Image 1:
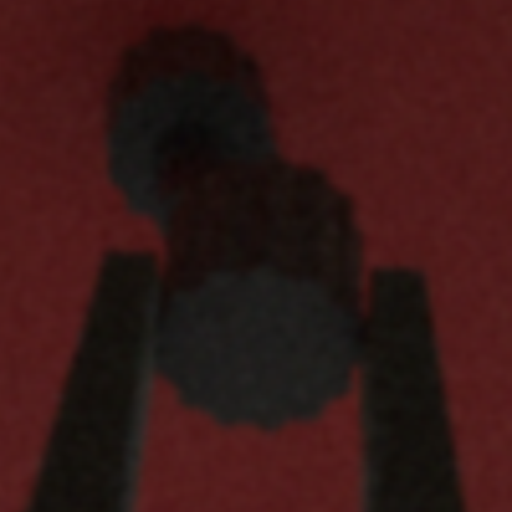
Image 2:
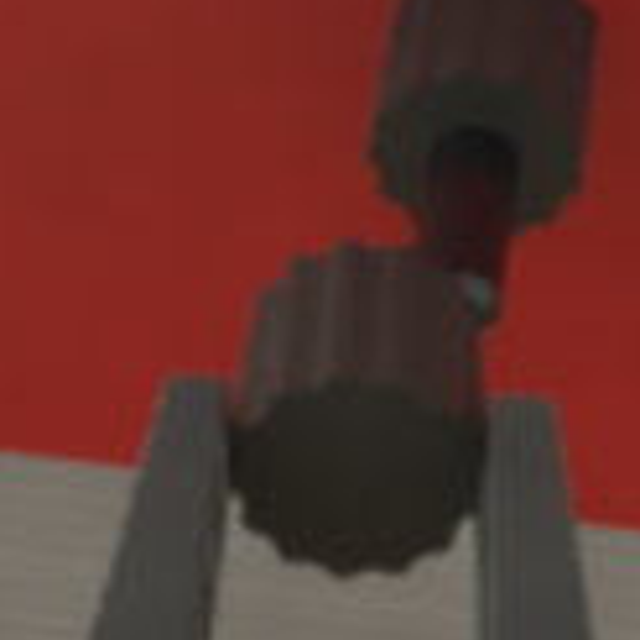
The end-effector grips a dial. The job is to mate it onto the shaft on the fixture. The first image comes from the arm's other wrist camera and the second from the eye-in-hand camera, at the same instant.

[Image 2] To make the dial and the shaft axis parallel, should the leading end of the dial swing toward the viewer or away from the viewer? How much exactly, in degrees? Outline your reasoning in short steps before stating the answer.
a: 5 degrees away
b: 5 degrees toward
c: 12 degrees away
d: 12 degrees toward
If it were straight, the dial would be seen about 47° from end-on
It's seen about 35° from end-on
Its tail end leans 47 - 35 = 12° toward the viewer, so its leading end points away from the viewer
Answer: d
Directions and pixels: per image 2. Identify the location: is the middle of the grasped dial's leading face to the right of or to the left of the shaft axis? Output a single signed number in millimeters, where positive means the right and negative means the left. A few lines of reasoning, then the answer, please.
Leading end at (363, 340), shaft at (450, 318)
Gap along the axis ≈ 2.8 mm
Pushed straight on, it lands at (369, 311)
Its miss has a component of 80.9 px to the left
Scale that way ≈ 13.86 px/mm
Offset = 80.9 / 13.86 = 5.8 mm
Answer: -5.8
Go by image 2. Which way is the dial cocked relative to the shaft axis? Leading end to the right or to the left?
left
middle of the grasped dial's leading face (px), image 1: (264, 236)
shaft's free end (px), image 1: (196, 225)
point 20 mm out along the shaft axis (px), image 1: (204, 330)
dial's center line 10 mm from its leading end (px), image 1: (260, 307)
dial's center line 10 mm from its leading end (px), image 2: (358, 426)
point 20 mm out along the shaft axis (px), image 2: (416, 537)
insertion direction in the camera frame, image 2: [0.17, -0.78, 0.61]
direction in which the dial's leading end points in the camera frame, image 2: [0.07, -0.65, 0.76]
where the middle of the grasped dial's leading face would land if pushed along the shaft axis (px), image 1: (262, 222)
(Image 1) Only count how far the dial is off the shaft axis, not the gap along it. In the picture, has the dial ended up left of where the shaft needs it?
No
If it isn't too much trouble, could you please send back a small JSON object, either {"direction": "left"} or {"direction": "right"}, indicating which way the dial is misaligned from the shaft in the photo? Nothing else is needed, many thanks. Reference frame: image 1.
{"direction": "right"}
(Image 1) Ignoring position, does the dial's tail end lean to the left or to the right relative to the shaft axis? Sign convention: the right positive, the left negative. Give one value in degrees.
-7
